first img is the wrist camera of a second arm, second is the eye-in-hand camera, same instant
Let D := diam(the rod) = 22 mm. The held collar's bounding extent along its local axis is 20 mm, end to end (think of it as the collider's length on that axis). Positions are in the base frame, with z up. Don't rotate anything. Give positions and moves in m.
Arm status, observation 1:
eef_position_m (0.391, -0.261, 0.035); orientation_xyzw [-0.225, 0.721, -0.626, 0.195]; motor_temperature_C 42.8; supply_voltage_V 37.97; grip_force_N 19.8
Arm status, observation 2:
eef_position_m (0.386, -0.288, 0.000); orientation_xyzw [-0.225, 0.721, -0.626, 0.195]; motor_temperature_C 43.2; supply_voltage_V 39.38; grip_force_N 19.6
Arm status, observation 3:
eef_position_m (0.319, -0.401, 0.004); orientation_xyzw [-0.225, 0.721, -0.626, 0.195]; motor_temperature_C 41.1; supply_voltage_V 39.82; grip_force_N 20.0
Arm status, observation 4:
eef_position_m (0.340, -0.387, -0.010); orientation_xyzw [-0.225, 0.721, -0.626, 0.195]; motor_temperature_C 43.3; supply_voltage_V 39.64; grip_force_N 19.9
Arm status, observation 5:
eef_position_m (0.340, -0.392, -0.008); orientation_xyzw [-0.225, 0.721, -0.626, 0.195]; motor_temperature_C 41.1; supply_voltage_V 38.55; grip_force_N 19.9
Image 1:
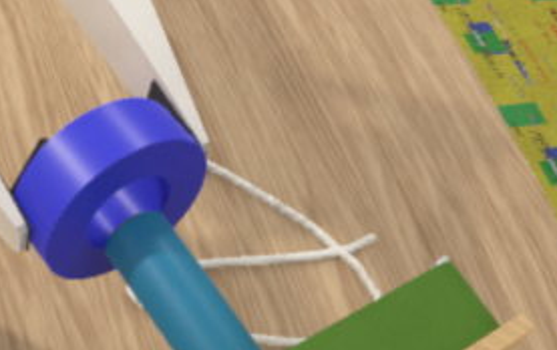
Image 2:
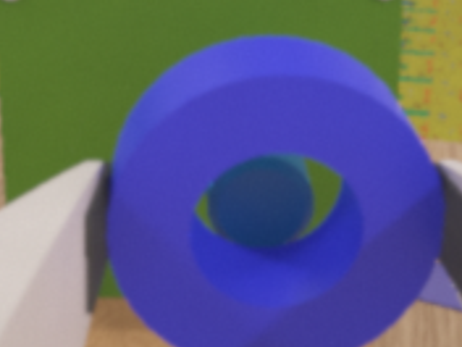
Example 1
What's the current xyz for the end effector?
(0.340, -0.392, -0.008)
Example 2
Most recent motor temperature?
41.1 C
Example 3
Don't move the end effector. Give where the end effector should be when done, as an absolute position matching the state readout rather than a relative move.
(0.340, -0.392, -0.008)
